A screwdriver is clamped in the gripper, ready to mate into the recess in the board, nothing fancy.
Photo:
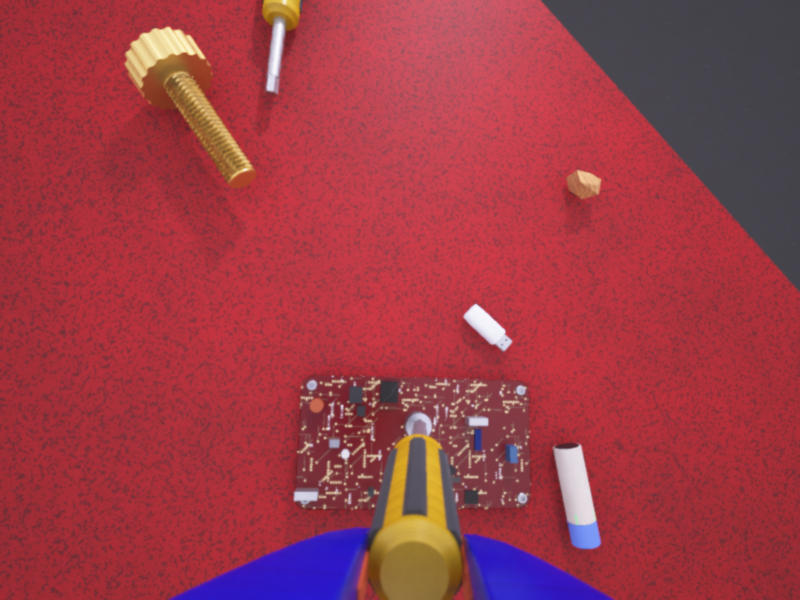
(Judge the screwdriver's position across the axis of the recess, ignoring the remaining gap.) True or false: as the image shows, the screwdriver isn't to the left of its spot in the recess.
False

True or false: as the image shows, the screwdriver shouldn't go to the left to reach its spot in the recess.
True

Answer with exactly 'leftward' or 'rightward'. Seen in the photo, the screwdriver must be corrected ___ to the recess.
rightward

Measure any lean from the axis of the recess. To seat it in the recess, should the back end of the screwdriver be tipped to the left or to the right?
right

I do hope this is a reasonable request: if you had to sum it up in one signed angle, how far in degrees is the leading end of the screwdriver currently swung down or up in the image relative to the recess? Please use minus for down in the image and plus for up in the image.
+7°

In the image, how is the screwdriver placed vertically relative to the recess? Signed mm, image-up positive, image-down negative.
+1.7 mm

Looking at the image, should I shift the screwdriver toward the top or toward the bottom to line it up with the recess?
Shift it toward the bottom of the image.
